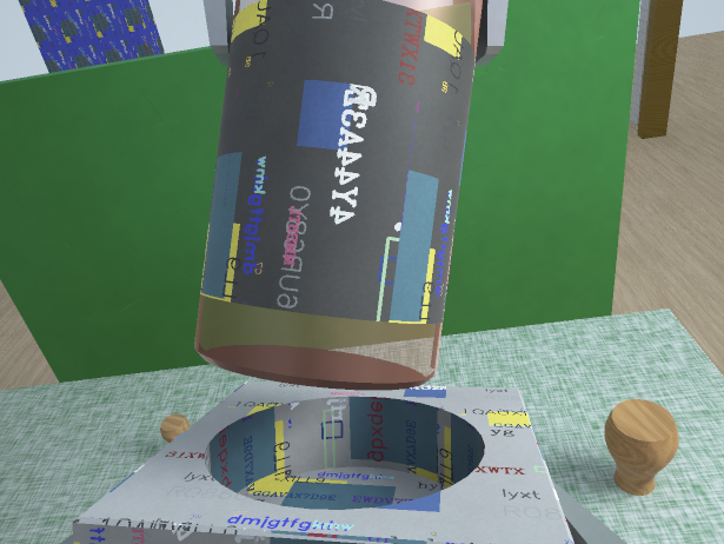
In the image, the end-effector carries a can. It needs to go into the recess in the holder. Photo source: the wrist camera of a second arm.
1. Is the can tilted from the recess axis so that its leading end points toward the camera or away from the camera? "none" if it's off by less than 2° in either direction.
toward

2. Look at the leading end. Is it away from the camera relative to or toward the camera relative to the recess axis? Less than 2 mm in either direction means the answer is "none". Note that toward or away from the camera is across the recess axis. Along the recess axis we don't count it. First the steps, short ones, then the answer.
Leading end at [316, 364], recess at [345, 439]
Gap along the axis ≈ 18.5 mm
Pushed straight in, it lands at [318, 434]
Its miss has a component of 6.0 px away from the camera
Scale that way ≈ 1.53 px/mm
Offset = 6.0 / 1.53 = 3.9 mm
Answer: away

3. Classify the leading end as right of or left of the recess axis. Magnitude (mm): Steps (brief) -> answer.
Leading end at [316, 364], recess at [345, 439]
Gap along the axis ≈ 18.5 mm
Pushed straight in, it lands at [318, 434]
Its miss has a component of 26.9 px left
Scale that way ≈ 3.97 px/mm
Offset = 26.9 / 3.97 = 6.8 mm
Answer: 6.8 mm left

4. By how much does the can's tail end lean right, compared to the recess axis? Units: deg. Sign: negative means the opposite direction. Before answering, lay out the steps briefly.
Leading end at [316, 364]
50 mm back along its center line: [340, 166]
If it were straight, that would be at [309, 162]
The difference has a component of 30.8 px right
At about 4.07 px/mm, that's 30.8 / 4.07 = 7.6 mm
Its tail end leans asin(7.6 / 50) = 9° that way, so its leading end points left
Answer: 9
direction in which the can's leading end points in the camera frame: [-0.12, 0.99, 0.01]
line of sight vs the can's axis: 81°
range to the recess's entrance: 14.8 cm
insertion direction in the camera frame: [0.02, 0.99, 0.11]
